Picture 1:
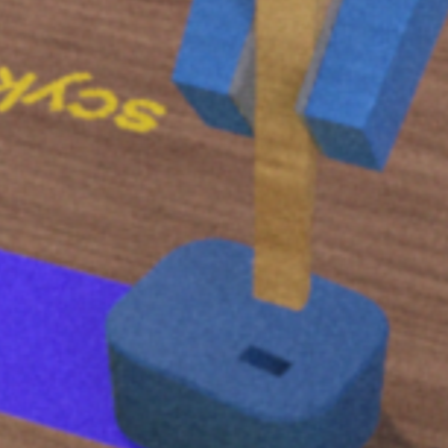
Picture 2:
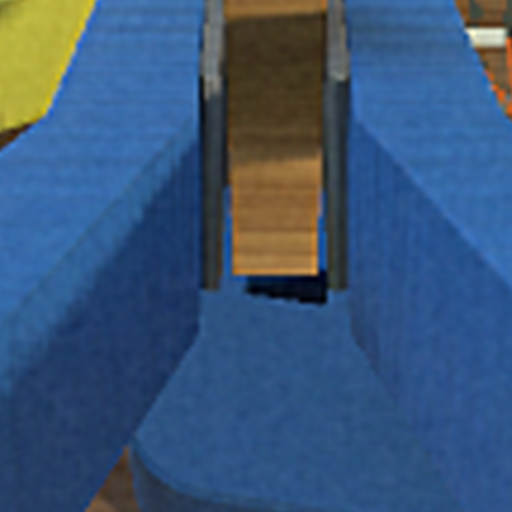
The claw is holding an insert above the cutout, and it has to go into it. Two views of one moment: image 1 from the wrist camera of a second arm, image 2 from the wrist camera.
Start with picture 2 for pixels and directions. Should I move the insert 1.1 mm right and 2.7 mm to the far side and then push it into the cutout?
Not yet. Twist the insert 9° clockwise, as seen from its upper end. Then make that move, and push it straight in.
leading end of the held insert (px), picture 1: [281, 297]
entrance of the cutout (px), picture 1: [265, 360]
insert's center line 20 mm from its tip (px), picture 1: [285, 176]
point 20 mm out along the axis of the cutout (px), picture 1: [267, 250]
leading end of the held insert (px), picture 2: [274, 257]
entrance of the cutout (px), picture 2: [287, 281]
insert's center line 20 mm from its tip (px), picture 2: [274, 141]
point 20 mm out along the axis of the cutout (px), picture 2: [288, 175]
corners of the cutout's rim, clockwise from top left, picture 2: [250, 258], [331, 270], [325, 306], [243, 293]
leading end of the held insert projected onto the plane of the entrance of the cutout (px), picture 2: [274, 309]
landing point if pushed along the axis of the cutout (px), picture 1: [279, 351]
